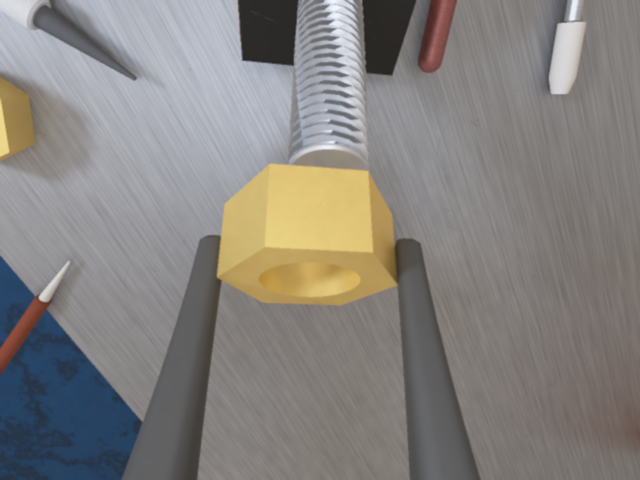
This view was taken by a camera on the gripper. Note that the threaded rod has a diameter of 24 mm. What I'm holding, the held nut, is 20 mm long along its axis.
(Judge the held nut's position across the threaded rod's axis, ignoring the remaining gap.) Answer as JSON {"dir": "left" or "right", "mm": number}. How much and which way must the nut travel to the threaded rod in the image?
{"dir": "right", "mm": 5}
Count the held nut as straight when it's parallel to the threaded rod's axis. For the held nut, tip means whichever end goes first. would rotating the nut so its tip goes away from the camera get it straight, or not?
yes
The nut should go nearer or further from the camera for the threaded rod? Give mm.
Further, 3 mm.
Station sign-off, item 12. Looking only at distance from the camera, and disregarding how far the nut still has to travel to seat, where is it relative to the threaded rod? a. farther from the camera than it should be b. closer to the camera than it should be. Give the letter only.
b
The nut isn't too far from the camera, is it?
No, it isn't.
